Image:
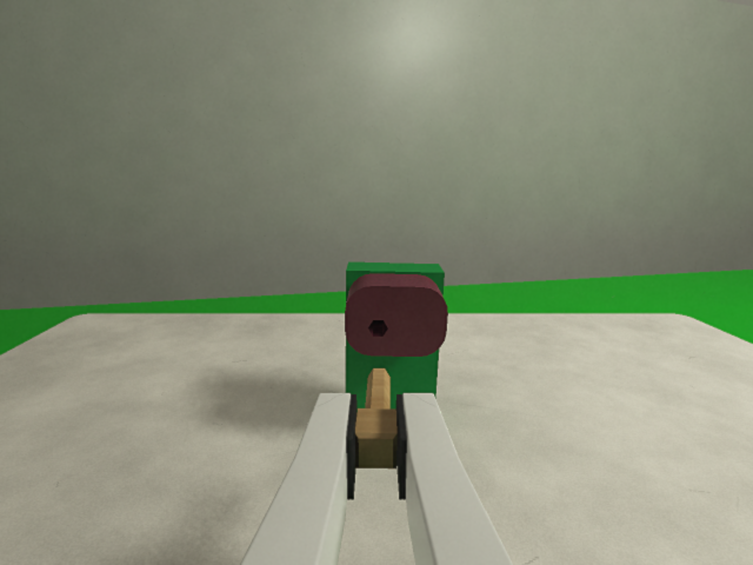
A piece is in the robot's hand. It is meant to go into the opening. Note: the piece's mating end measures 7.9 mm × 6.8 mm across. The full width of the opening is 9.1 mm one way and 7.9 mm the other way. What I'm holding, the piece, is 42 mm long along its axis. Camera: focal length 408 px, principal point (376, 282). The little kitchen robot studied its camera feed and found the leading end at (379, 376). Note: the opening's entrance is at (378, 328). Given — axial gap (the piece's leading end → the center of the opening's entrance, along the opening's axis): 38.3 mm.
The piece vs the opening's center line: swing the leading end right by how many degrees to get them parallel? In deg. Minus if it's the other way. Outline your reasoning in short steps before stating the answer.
Leading end at (379, 376)
30 mm back along its center line: (376, 426)
If it were straight, that would be at (379, 426)
The difference has a component of 2.7 px left
At about 3.45 px/mm, that's 2.7 / 3.45 = 0.8 mm
Its back end leans asin(0.8 / 30) = 2° that way, so its leading end points right
Final answer: -2
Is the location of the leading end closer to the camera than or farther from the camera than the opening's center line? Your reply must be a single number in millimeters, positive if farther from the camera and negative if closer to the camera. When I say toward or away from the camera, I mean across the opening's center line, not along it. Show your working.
Leading end at (379, 376), opening at (378, 328)
Gap along the axis ≈ 38.3 mm
Pushed straight in, it lands at (378, 334)
Its miss has a component of 6.5 px farther from the camera
Scale that way ≈ 2.07 px/mm
Offset = 6.5 / 2.07 = 3.1 mm
Final answer: 3.1
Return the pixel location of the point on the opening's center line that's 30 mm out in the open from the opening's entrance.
(378, 358)
